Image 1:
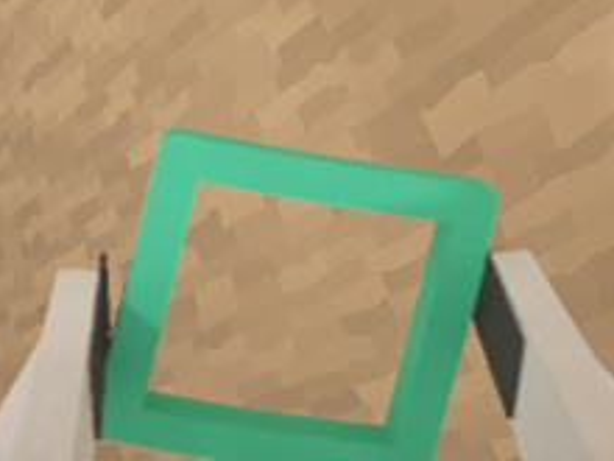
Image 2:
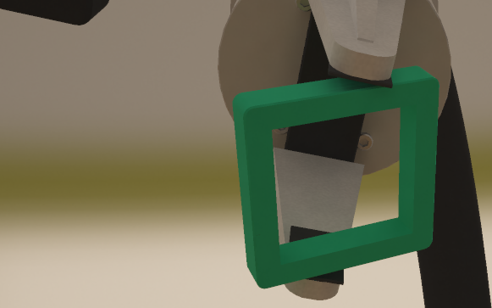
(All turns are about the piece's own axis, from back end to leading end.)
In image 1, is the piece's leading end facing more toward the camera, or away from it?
Away
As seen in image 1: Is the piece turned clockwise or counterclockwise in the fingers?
Clockwise
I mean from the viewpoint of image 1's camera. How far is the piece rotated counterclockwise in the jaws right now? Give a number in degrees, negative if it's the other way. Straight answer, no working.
-13.2
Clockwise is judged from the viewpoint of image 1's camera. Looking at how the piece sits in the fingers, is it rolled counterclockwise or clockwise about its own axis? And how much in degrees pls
Clockwise, 13.2 degrees
